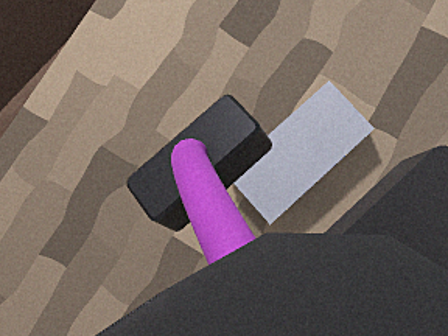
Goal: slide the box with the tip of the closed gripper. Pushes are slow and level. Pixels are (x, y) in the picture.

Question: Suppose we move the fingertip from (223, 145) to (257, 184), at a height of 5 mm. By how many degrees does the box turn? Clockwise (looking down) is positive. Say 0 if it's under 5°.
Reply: -19
